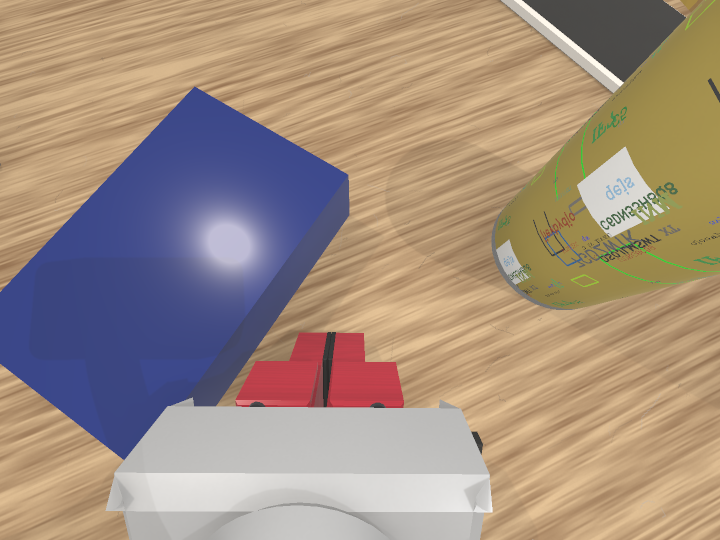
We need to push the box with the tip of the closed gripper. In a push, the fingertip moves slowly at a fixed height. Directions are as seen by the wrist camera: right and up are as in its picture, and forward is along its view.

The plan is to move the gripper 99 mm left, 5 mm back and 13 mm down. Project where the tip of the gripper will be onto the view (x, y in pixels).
(105, 386)

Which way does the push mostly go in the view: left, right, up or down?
left

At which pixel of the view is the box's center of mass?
(192, 262)

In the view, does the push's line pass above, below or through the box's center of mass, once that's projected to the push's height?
Below it

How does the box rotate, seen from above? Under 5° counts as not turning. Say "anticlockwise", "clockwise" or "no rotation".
clockwise

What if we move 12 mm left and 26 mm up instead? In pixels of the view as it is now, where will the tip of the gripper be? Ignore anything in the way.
(305, 298)
